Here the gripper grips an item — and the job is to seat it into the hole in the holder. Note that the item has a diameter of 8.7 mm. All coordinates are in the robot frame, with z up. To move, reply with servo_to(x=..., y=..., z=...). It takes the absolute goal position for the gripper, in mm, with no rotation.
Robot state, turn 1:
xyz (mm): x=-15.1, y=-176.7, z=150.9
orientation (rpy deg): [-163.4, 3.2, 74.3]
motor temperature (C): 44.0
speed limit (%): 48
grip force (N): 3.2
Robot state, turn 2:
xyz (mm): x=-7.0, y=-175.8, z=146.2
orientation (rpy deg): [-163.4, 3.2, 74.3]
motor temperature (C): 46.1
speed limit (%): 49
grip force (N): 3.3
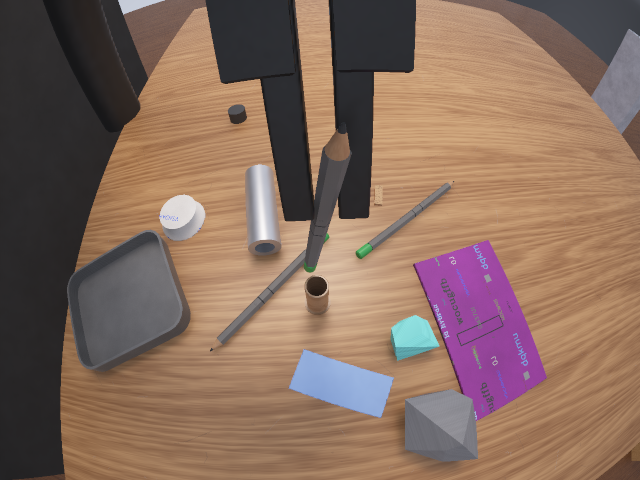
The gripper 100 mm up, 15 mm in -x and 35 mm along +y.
servo_to(x=-22.0, y=-140.8, z=246.2)
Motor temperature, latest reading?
46.1 C
